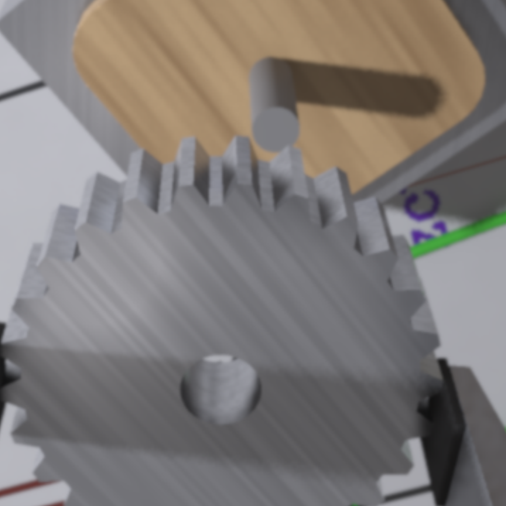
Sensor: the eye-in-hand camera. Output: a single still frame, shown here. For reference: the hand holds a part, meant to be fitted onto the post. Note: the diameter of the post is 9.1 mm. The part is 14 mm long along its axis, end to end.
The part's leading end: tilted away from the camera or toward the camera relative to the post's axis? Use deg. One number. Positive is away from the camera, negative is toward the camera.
2
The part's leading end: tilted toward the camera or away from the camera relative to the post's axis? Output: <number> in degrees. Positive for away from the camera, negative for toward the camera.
2
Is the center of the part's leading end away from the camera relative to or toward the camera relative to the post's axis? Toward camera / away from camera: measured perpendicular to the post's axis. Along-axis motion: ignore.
Toward
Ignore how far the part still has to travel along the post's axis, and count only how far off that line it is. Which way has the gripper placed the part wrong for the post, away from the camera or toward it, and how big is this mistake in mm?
Toward the camera, 8.5 mm.
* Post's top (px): (275, 130)
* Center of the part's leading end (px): (220, 330)
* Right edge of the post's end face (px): (299, 128)
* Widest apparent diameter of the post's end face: 48 px
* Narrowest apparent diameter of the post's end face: 45 px
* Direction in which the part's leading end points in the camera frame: [0.00, -0.52, 0.85]
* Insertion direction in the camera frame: [0.00, -0.55, 0.83]
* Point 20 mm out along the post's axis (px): (280, 173)
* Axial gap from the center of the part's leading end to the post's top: 85.8 mm
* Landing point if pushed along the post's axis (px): (220, 90)
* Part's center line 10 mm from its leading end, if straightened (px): (220, 373)
